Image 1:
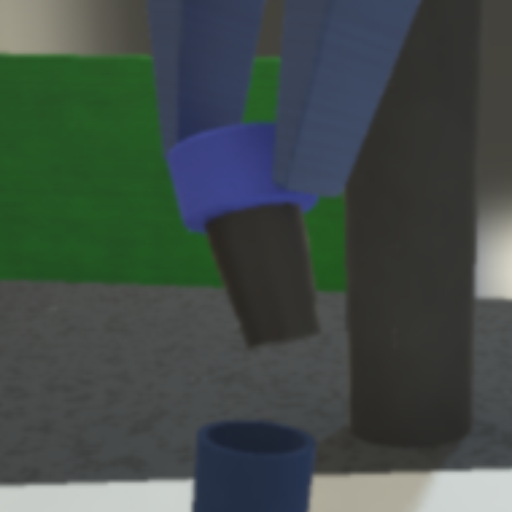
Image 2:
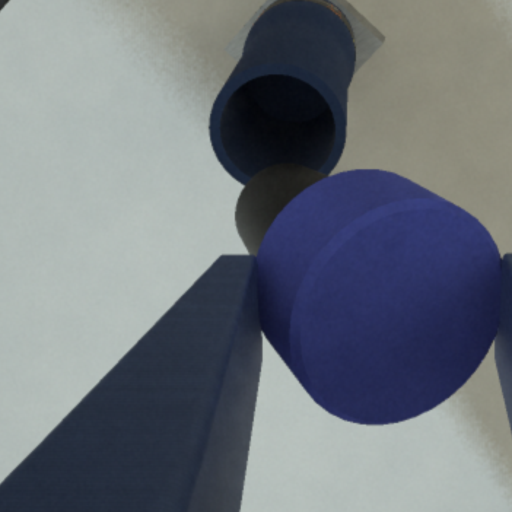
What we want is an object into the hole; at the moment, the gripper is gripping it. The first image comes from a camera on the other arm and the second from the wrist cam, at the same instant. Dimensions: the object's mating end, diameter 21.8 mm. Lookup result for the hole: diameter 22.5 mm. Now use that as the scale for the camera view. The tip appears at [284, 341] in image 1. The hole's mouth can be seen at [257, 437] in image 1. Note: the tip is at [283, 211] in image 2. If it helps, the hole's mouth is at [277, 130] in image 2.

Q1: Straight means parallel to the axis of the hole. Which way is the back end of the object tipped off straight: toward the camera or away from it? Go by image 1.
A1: The back end is tipped away from the camera.
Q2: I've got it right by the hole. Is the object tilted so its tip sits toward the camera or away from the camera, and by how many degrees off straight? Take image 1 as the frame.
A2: Tip toward the camera, 16°
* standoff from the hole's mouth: 21.4 mm
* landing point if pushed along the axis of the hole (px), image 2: [291, 169]
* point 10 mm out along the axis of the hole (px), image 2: [272, 146]
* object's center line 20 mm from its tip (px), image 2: [327, 249]
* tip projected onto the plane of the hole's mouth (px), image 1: [276, 429]
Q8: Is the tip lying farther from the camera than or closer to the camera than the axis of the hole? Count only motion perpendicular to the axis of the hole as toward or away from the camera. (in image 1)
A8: farther
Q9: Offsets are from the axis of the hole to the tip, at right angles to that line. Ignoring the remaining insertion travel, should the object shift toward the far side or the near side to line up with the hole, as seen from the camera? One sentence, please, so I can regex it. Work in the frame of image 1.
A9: It should shift toward the near side.
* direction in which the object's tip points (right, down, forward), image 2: [-0.41, -0.25, 0.88]
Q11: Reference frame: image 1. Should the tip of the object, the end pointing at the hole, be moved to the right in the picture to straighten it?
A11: No
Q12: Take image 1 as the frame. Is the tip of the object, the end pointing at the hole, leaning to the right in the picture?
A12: Yes
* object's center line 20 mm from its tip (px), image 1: [262, 255]
